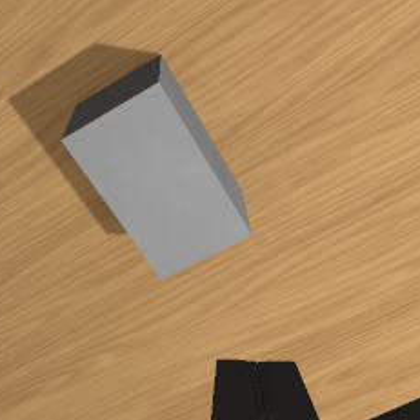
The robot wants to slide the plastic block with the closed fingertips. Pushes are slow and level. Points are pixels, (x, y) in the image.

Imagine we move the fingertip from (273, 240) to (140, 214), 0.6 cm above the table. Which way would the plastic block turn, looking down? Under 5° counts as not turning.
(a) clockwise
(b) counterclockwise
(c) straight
a
